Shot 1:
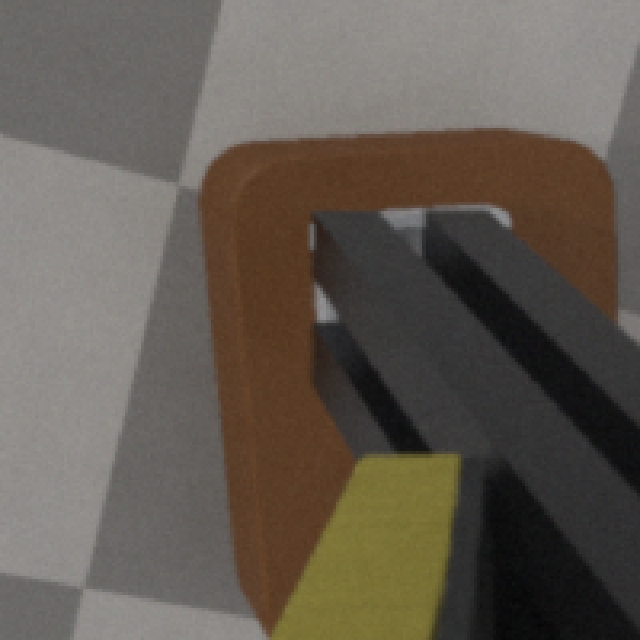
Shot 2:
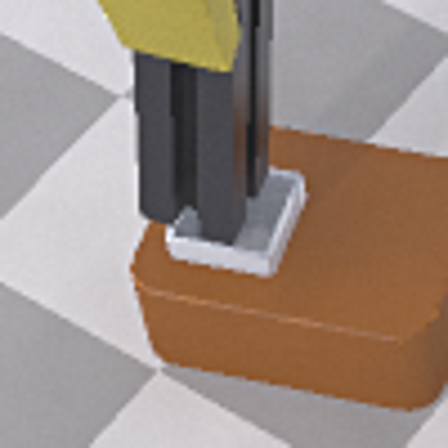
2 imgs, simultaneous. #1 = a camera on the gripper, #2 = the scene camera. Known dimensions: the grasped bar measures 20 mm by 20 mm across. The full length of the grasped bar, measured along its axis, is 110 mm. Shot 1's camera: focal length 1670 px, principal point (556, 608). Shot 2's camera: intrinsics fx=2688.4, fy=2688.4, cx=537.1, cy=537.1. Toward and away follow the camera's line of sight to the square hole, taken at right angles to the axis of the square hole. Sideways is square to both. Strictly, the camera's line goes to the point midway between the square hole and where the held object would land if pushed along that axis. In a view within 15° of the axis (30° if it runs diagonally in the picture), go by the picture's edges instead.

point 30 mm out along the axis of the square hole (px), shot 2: (213, 110)
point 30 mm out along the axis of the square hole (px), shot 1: (495, 358)
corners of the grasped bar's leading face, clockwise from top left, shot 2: (177, 143), (268, 173), (232, 247), (140, 216)
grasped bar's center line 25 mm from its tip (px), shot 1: (458, 371)
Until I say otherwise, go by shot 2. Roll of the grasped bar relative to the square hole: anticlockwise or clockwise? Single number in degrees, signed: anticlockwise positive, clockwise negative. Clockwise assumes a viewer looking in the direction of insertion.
-3
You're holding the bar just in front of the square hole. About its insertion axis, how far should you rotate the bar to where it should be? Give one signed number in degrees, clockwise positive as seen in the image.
-3°
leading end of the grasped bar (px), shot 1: (398, 297)
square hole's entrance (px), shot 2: (234, 206)
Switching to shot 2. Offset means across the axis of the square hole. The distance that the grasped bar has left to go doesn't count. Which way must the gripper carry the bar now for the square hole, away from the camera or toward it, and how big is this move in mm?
Away from the camera, 2 mm.
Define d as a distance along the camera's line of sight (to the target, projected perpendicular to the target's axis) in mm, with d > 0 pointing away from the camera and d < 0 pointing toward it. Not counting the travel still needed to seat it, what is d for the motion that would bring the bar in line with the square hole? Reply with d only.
2
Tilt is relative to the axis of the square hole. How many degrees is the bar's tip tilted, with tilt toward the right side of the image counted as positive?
-7°
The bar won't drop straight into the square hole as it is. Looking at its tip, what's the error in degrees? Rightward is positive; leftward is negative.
-7°
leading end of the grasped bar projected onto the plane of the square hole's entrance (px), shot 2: (211, 221)
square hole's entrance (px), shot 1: (421, 313)
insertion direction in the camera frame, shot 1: [-0.33, -0.31, 0.89]
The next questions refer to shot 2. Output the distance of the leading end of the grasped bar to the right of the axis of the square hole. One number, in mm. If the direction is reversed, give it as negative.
-5
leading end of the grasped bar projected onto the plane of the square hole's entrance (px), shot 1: (381, 286)
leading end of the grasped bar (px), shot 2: (205, 194)
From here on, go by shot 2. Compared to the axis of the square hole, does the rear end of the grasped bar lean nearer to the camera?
yes
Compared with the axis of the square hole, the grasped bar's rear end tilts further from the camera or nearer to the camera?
nearer
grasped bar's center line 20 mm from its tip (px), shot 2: (204, 134)
